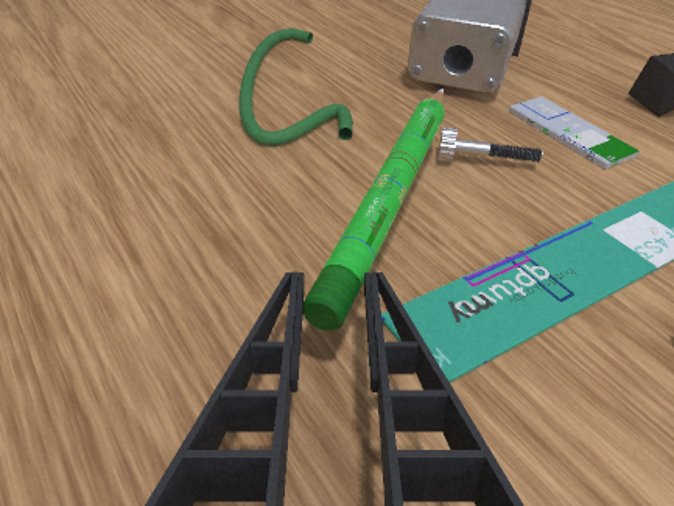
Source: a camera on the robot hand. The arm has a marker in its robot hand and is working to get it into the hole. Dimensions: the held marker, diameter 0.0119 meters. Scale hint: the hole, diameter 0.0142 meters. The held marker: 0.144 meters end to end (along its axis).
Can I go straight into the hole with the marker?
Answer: Yes. It's lined up and straight, so push it straight in.

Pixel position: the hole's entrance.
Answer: [457, 60]

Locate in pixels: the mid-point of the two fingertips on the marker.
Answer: [334, 278]

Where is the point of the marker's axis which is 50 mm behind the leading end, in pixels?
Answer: [413, 144]

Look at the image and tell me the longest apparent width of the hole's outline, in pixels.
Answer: 30 px

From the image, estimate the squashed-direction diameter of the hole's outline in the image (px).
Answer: 29 px

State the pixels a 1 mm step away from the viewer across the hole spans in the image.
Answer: 2.0

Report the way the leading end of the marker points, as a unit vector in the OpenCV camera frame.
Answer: [0.35, -0.61, 0.71]

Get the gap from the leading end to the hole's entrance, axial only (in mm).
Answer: 35.3 mm

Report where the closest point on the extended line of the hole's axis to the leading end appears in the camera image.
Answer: [442, 90]

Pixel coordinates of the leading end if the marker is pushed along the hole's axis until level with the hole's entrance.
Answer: [458, 59]

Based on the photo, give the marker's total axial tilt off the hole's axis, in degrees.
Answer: 0°
